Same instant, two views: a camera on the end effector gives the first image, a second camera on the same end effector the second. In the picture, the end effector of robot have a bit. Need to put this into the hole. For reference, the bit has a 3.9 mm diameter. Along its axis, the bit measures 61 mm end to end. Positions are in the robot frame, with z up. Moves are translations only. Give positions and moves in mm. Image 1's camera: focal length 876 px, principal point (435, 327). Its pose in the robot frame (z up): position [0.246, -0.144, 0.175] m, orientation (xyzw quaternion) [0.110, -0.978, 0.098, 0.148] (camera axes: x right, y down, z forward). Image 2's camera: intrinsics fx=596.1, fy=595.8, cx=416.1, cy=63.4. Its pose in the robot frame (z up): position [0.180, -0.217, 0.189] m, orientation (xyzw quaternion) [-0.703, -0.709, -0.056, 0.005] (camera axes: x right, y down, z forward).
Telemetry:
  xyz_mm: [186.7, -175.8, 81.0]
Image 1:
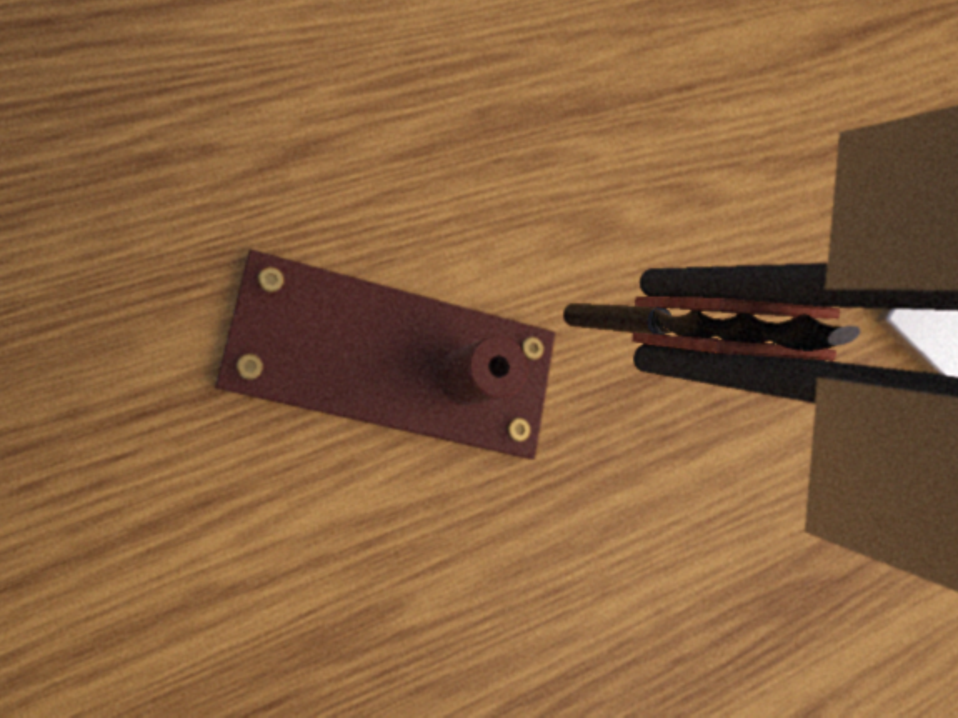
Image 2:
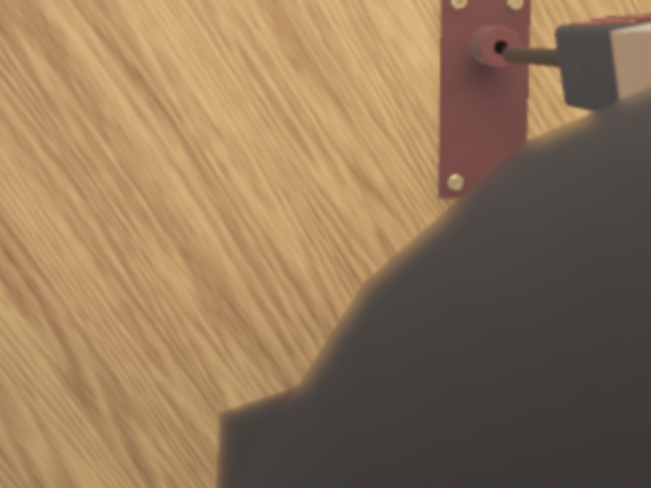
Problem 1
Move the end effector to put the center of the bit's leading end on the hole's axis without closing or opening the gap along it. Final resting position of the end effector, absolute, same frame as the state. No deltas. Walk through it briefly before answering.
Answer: Now at [186.7, -175.8, 81.0]
Move by [-0.3, 5.0, 0.0]
x: 186.7 - 0.3 = 186.4
y: -175.8 + 5.0 = -170.8
z: 81.0 + 0.0 = 81.0
So: [186.4, -170.8, 81.0]
